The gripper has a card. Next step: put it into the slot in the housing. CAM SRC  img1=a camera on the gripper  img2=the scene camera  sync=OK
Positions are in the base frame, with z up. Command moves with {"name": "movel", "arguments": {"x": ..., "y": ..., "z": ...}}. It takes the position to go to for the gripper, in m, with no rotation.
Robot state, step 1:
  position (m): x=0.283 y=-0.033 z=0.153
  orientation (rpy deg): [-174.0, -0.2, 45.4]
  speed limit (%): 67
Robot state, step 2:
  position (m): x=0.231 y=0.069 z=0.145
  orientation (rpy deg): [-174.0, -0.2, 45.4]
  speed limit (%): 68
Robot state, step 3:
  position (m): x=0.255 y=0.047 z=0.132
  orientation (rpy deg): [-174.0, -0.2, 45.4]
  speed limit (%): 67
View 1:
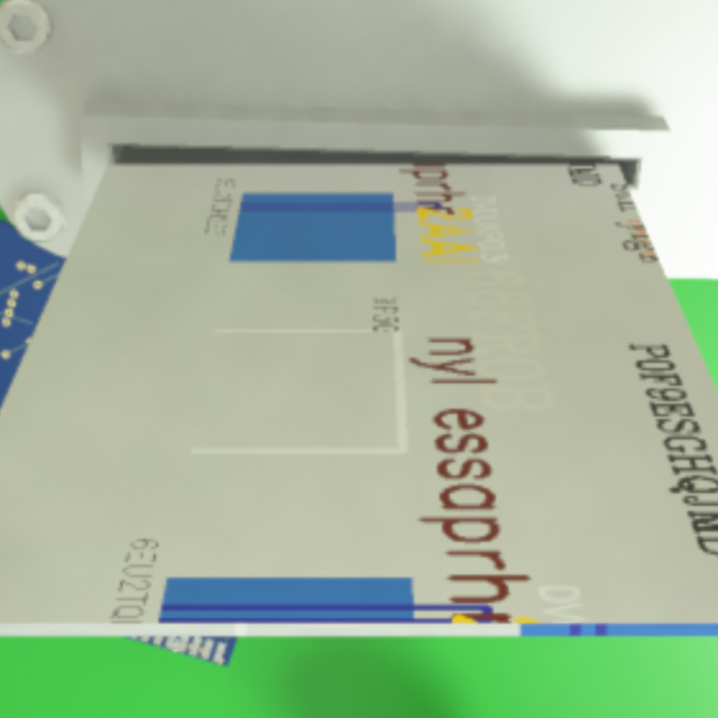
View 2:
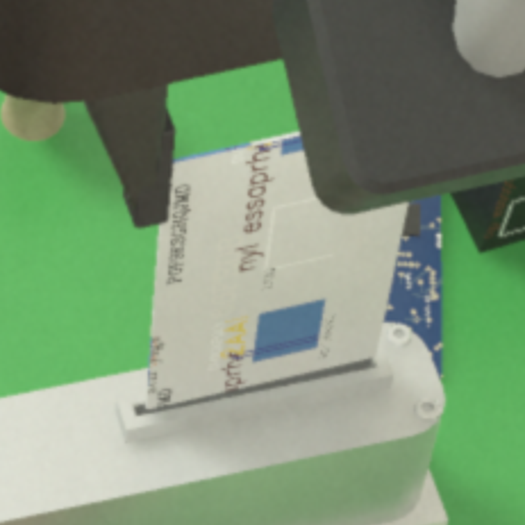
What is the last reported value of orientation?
[-174.0, -0.2, 45.4]
